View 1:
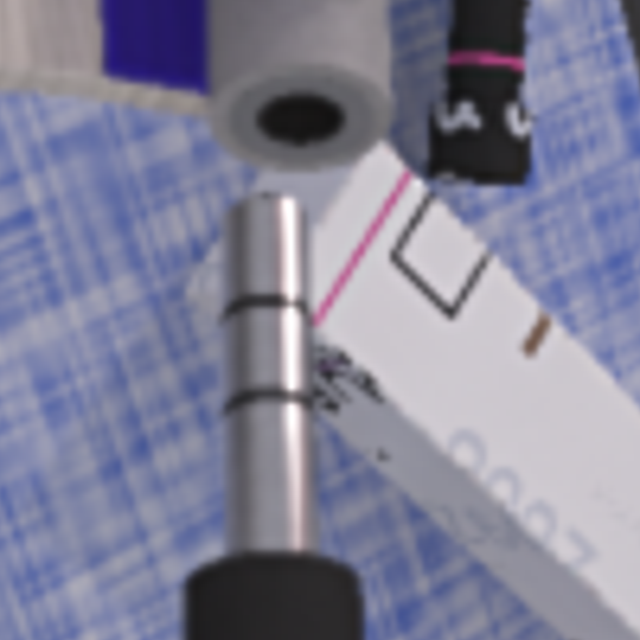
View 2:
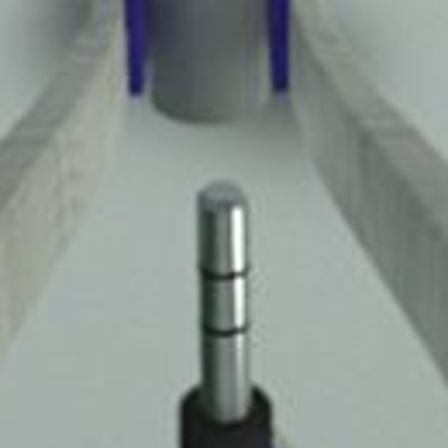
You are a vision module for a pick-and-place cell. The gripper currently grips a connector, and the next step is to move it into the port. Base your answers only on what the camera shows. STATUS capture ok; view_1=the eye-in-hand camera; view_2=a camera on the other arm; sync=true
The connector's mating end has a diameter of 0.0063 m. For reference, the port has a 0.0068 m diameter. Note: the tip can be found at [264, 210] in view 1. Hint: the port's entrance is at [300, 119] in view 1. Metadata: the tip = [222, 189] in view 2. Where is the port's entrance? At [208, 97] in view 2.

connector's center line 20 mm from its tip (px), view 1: [269, 455]
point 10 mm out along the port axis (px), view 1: [304, 230]
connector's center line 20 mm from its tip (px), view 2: [224, 338]
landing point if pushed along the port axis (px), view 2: [220, 111]
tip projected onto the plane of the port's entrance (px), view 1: [261, 98]
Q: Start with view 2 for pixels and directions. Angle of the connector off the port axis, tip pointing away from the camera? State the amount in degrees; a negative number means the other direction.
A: 0
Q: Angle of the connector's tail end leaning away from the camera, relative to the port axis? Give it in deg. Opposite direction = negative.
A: 0
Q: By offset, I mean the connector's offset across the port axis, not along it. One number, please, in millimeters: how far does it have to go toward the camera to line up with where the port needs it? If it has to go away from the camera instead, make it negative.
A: -3.7 mm
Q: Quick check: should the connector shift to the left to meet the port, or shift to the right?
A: It should shift to the left.
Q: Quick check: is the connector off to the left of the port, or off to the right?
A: It's off to the right.
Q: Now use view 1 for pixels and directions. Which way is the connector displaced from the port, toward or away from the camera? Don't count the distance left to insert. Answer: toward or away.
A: toward
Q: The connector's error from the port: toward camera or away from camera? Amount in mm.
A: Toward camera, 2.8 mm.
